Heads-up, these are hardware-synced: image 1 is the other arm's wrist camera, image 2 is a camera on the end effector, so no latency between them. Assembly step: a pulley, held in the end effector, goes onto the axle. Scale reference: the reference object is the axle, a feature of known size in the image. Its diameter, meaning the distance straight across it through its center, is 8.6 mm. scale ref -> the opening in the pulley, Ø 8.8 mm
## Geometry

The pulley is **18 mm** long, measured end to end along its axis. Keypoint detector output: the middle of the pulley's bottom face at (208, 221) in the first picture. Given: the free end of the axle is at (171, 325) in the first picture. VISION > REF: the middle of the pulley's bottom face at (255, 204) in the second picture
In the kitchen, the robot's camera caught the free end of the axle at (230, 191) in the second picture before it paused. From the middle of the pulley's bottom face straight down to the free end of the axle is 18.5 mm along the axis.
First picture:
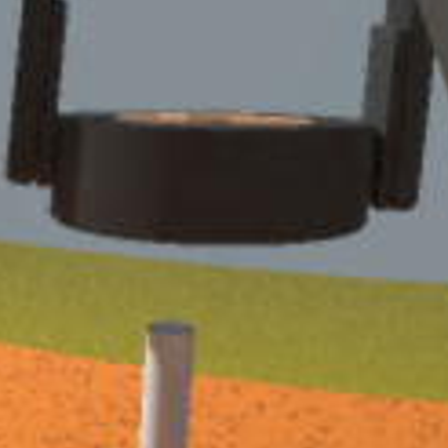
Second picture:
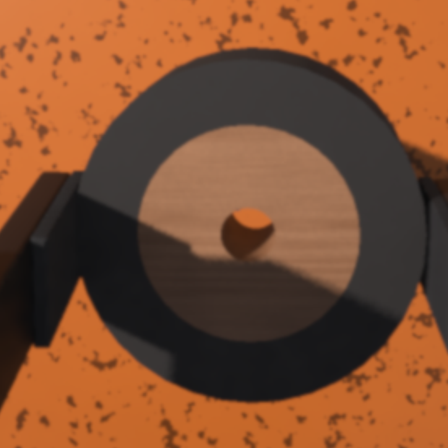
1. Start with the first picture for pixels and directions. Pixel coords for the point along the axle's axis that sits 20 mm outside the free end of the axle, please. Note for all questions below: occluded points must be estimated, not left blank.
(177, 215)
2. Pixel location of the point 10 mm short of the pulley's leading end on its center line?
(211, 166)
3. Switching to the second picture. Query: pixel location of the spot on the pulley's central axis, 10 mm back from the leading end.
(251, 220)
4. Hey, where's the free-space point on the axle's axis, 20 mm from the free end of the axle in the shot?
(220, 220)
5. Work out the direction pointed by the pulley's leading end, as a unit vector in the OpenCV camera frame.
[0.06, -0.12, 0.99]
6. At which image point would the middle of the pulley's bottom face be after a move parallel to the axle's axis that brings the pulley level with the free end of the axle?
(261, 178)
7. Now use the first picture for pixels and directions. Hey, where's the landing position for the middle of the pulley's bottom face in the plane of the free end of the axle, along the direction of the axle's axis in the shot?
(203, 322)
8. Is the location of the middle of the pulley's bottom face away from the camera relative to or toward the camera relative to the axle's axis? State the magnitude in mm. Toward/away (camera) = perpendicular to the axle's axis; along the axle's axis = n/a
3.7 mm away
